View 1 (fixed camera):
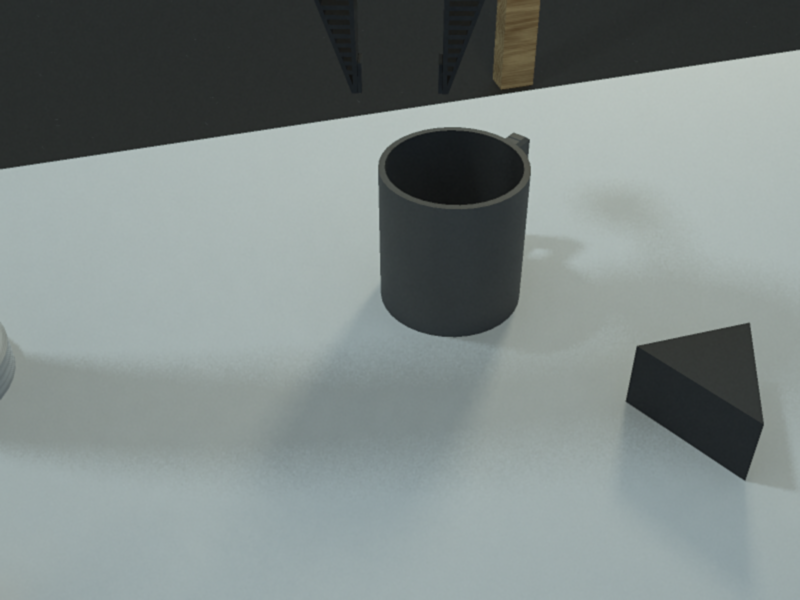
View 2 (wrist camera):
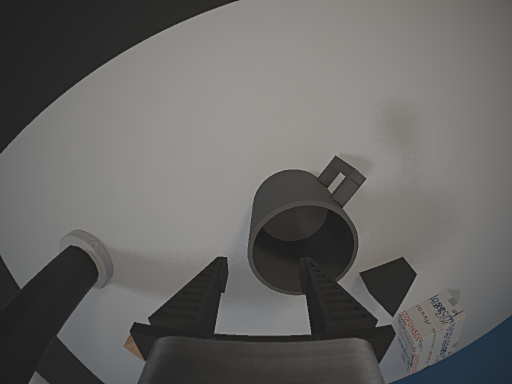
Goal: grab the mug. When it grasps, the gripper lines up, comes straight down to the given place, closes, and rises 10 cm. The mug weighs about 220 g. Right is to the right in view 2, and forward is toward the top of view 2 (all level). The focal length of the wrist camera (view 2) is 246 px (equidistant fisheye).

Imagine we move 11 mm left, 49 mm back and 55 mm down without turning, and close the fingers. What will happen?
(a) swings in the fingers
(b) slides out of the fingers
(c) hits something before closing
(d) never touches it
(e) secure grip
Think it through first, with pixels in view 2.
Open fingertips: (226, 274) and (273, 274)
Their height above the table: 67 mm
Way in: a finger hits the mug at (274, 286).
Answer: c
